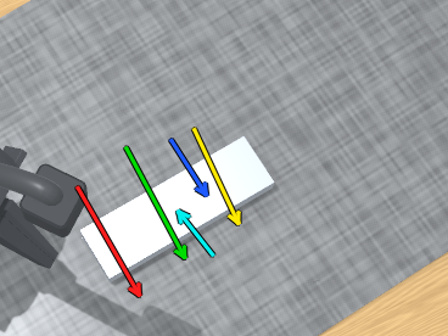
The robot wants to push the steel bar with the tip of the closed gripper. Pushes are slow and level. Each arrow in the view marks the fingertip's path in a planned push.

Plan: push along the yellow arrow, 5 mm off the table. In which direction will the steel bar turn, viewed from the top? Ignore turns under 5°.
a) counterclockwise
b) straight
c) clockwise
c
